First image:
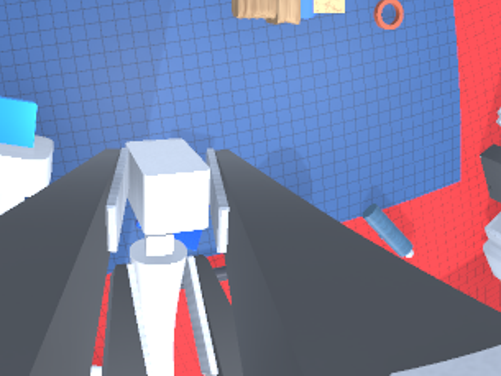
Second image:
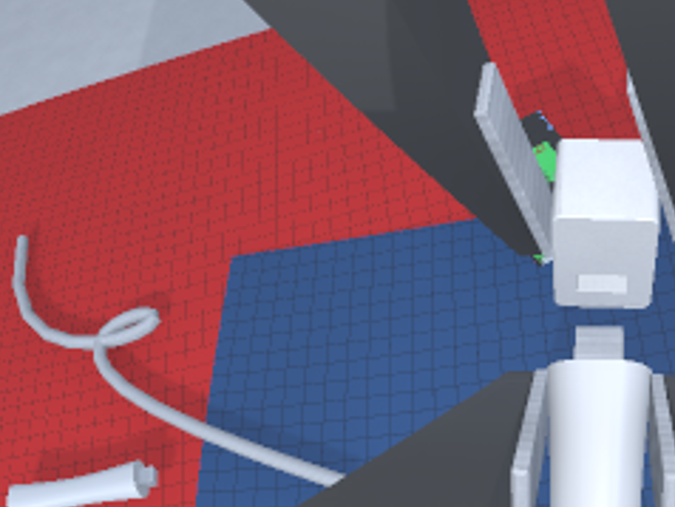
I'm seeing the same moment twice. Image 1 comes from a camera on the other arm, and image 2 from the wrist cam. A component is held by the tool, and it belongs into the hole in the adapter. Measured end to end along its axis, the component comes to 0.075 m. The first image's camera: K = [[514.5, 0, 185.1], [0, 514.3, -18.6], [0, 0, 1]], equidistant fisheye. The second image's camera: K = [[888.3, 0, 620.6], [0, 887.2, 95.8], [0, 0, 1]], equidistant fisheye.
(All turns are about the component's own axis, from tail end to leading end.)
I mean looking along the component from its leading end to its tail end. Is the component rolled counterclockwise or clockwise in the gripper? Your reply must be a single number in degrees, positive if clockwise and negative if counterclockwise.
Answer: 4
